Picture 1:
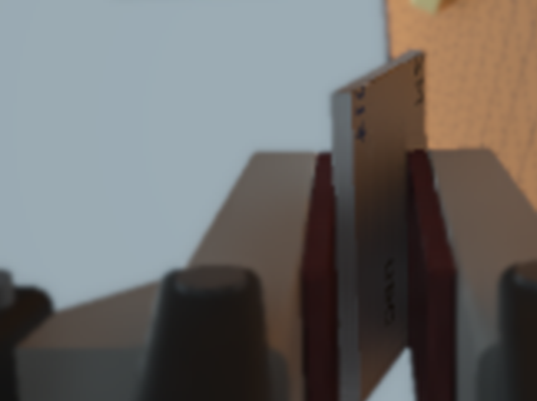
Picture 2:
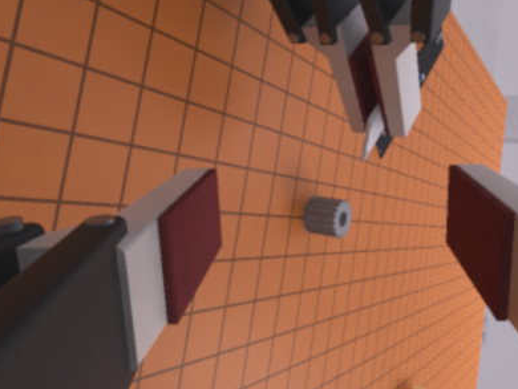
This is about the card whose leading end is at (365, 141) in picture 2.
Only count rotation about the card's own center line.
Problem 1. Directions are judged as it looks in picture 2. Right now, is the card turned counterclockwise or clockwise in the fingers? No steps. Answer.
Clockwise
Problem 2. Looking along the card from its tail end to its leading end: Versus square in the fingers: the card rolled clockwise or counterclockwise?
Counterclockwise
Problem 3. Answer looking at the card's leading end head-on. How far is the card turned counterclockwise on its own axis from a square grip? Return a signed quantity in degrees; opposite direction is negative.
-20
